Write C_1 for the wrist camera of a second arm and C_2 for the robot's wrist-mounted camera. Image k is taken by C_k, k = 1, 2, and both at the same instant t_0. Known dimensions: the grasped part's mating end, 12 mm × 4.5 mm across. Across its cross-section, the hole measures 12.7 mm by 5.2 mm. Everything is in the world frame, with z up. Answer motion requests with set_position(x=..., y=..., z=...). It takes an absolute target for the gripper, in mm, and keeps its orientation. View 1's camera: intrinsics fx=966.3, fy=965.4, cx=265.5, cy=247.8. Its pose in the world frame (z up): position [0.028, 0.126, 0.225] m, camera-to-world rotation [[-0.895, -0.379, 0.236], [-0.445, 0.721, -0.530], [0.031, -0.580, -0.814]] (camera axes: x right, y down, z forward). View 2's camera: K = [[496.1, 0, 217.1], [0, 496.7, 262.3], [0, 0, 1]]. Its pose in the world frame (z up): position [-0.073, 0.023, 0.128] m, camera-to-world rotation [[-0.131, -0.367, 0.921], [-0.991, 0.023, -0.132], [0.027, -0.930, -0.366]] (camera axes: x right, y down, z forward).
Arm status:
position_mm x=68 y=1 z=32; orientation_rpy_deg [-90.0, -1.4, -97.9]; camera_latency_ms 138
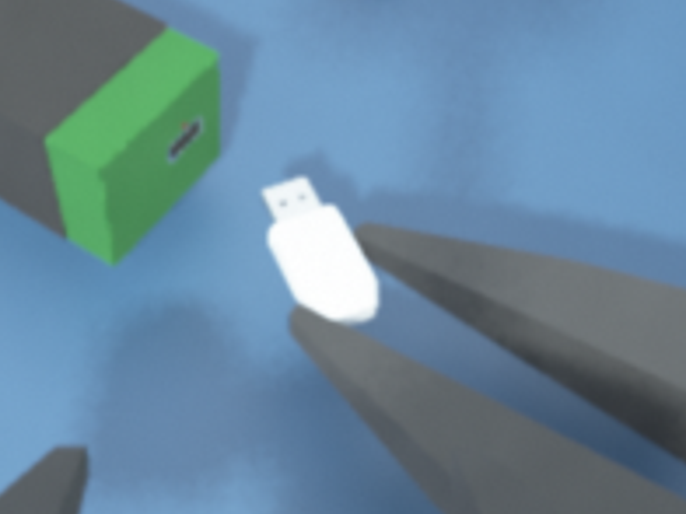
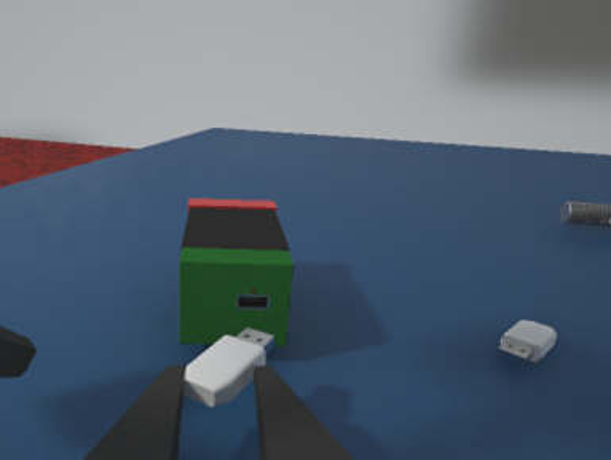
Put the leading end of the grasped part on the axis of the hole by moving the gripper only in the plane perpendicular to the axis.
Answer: set_position(x=68, y=2, z=31)
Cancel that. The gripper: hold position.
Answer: set_position(x=68, y=1, z=32)
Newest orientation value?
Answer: [-90.0, -1.4, -97.9]
